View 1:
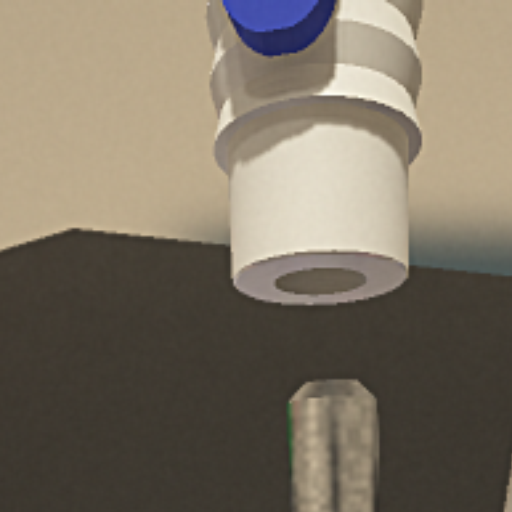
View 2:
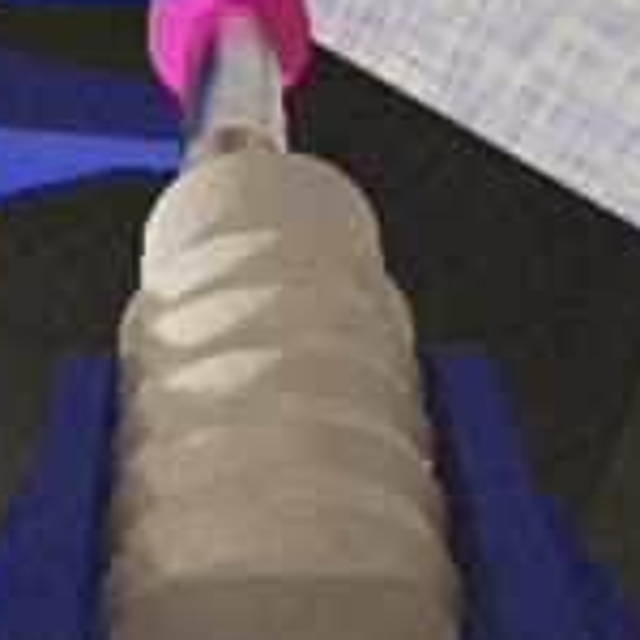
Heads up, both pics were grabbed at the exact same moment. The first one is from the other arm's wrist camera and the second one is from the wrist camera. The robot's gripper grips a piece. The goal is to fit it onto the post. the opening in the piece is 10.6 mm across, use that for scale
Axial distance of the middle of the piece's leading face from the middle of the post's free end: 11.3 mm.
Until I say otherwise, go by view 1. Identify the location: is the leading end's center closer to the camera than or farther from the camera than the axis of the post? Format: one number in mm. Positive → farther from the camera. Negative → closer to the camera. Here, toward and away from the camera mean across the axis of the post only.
2.4
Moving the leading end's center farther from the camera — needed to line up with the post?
No
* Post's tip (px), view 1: (331, 383)
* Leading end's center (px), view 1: (320, 282)
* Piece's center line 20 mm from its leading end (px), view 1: (315, 79)
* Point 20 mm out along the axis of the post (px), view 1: (326, 187)
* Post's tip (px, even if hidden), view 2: (233, 187)
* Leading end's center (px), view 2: (260, 248)
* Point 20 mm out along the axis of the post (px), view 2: (236, 327)
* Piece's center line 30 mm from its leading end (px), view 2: (274, 522)
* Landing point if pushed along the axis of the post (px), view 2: (257, 175)
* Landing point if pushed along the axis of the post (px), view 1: (323, 387)
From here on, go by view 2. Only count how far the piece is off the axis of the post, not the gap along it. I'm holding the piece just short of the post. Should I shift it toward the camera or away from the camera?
I should shift it away from the camera.
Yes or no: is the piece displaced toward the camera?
Yes
